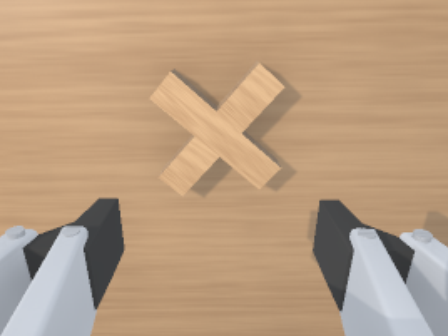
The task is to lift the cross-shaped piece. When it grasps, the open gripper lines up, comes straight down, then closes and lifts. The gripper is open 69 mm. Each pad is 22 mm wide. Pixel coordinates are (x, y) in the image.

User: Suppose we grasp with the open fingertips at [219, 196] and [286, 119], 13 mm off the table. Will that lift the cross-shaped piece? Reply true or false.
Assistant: true
